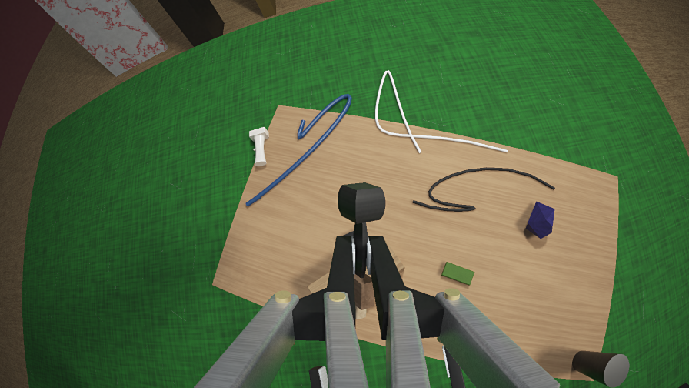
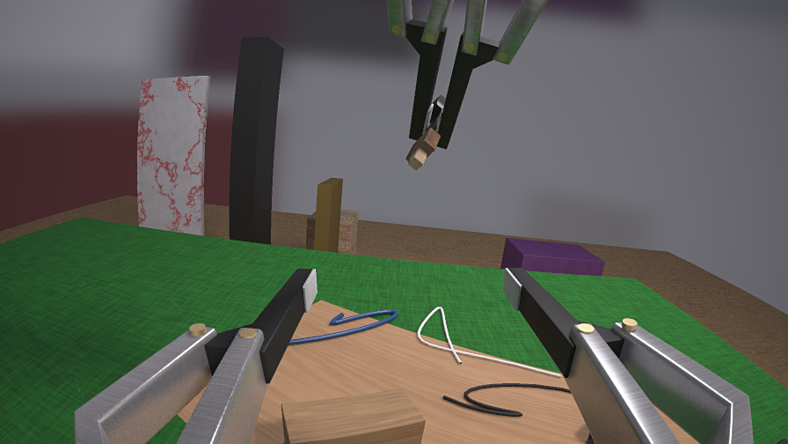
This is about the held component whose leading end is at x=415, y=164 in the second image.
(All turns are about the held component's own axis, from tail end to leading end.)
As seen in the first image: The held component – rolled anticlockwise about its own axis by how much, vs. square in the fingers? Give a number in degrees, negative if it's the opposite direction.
+28
